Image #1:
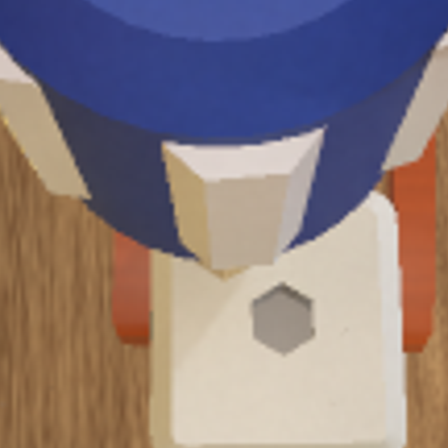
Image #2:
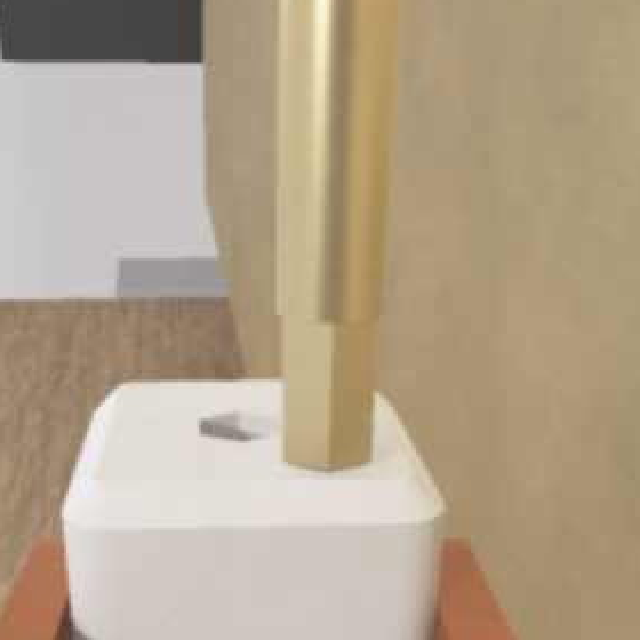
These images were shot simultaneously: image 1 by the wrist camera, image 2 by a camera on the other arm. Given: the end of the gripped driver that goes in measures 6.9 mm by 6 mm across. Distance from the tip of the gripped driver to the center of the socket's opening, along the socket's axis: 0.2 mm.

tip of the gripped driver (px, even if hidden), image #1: (225, 247)
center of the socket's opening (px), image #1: (282, 319)
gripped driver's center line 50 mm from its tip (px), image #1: (224, 158)
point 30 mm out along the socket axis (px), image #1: (292, 284)
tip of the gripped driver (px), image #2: (325, 457)
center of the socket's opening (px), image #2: (240, 426)
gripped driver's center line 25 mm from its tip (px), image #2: (337, 52)
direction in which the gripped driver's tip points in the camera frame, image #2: [0.00, 0.91, 0.42]
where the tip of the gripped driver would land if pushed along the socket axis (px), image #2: (325, 459)
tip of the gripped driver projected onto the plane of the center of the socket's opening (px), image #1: (225, 247)

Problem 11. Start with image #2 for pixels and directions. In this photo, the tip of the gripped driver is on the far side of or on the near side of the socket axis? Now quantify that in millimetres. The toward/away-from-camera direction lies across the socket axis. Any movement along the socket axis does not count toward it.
near side, 6.7 mm

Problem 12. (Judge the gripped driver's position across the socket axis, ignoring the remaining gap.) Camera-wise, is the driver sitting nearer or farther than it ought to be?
nearer

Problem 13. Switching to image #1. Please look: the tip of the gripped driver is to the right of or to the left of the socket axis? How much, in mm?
left, 5.7 mm
